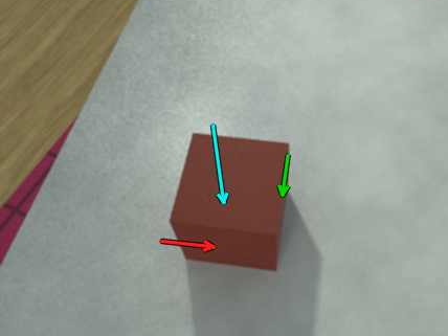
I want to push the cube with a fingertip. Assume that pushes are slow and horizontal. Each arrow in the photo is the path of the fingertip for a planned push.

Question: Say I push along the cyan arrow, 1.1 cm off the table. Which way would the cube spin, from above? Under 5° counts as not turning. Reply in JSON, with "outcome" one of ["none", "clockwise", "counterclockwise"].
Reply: {"outcome": "counterclockwise"}
